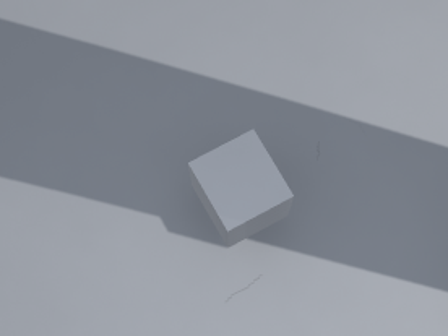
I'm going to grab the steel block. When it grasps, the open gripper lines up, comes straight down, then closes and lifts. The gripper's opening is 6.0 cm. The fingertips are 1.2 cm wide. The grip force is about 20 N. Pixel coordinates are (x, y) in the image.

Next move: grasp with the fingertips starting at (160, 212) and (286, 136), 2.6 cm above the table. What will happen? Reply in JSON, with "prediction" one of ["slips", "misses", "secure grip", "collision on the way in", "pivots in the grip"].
{"prediction": "misses"}
